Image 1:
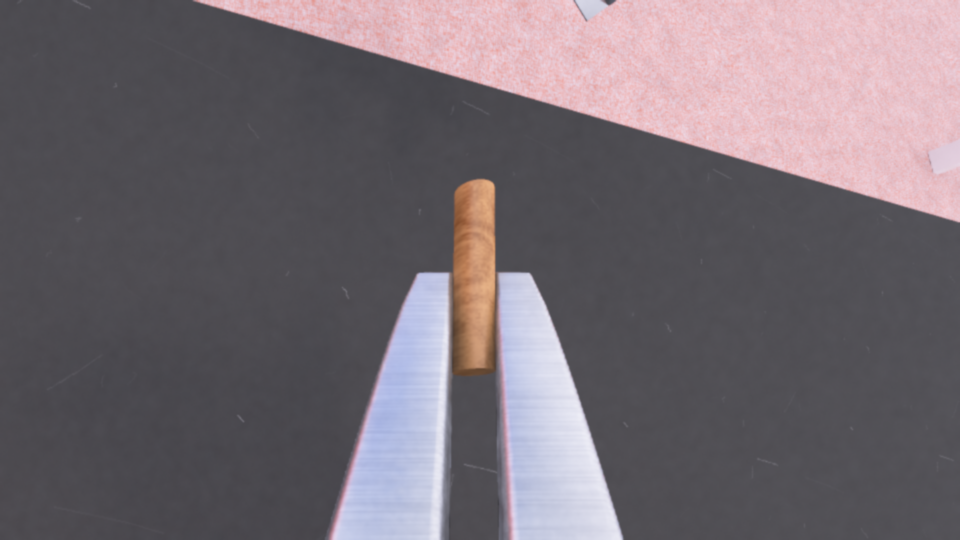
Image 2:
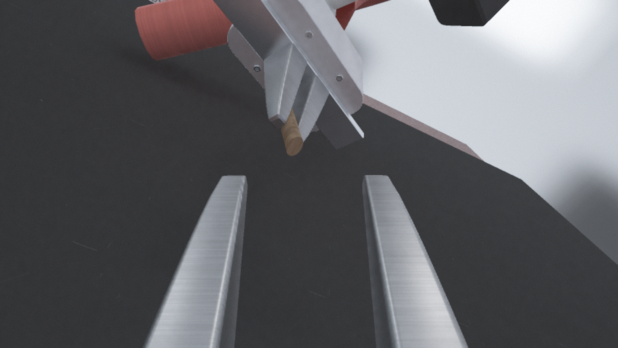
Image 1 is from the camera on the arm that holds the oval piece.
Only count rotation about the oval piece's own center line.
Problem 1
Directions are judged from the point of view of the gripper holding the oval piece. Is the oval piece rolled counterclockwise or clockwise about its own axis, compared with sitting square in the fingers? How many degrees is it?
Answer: clockwise, 25 deg

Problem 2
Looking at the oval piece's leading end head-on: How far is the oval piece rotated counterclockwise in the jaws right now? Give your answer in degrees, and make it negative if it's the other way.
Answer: +25

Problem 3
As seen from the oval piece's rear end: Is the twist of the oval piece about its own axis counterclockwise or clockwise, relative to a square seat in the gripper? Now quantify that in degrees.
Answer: clockwise, 25 deg
